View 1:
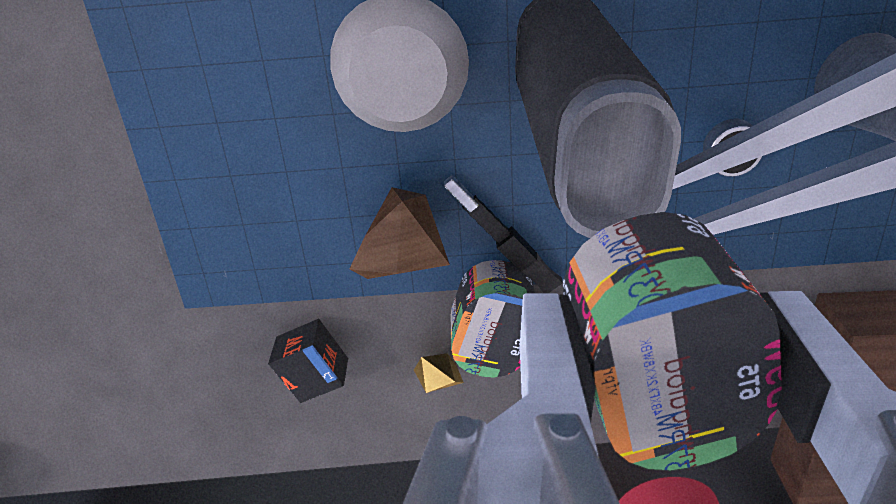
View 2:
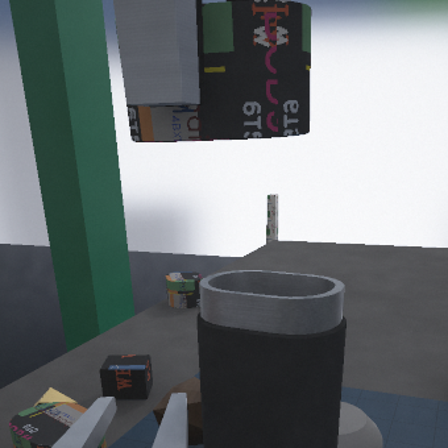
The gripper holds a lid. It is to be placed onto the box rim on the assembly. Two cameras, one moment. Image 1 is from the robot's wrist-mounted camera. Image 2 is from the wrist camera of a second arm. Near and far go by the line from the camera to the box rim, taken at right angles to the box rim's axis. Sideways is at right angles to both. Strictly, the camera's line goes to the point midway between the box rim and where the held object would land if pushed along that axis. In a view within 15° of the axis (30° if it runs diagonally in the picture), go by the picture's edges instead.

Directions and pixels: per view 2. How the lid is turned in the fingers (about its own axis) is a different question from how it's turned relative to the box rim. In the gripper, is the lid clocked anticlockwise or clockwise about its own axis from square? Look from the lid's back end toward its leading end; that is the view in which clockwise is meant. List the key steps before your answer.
Across its leading end, its midline runs from [137, 139] to [309, 133]
Square in the fingers, that would run from [147, 138] to [304, 134]
So it's rolled about 16° anticlockwise
=> Anticlockwise
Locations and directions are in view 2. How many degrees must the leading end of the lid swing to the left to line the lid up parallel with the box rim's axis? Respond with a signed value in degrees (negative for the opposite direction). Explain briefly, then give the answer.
Leading end at [221, 136]
20 mm back along its center line: [215, 38]
If it were straight, that would be at [218, 39]
The difference has a component of 3.0 px to the left
At about 4.37 px/mm, that's 3.0 / 4.37 = 0.7 mm
Its back end leans asin(0.7 / 20) = 2° that way, so its leading end points to the right
=> 2
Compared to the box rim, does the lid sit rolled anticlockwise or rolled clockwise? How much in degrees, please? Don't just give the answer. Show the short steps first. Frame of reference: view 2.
Across its leading end, its midline runs from [137, 139] to [309, 133]
Matched to the box rim, that would run from [147, 138] to [304, 134]
So it's rolled about 16° anticlockwise
=> 16° anticlockwise
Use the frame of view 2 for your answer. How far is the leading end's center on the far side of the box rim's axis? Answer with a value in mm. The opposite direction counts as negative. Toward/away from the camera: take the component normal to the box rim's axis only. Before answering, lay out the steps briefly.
View 2: leading end at [221, 136], box rim at [270, 282]
View 1: leading end at [645, 304], box rim at [618, 170]
Let g be the gap along the axis, d the offset away from view 2's camera, and s the offset to the right in view 2
s ≈ -12.4 mm
In view 2 it looks 35.2 mm out along the axis: 0.97 g + 0.23 d + 0.01 s = 35.2
In view 1 it looks -7.2 mm across the axis (right is positive): -1.0 d + 0.09 s = -7.2
Solving: g = 35.0 mm, d = 6.1 mm
=> 6.1
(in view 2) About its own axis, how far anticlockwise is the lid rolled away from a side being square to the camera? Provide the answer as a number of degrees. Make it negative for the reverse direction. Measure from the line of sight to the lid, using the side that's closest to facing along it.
-12
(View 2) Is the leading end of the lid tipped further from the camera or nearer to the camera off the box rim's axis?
Further
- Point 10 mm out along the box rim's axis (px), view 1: [628, 189]
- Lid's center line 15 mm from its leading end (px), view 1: [671, 351]
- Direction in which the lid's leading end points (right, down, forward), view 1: [-0.09, -0.53, 0.85]
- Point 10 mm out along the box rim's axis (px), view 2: [271, 244]
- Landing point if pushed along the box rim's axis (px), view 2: [224, 278]
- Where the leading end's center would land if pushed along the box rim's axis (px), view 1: [610, 221]
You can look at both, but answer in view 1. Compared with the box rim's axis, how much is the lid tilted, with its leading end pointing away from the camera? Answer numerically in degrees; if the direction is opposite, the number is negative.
-2
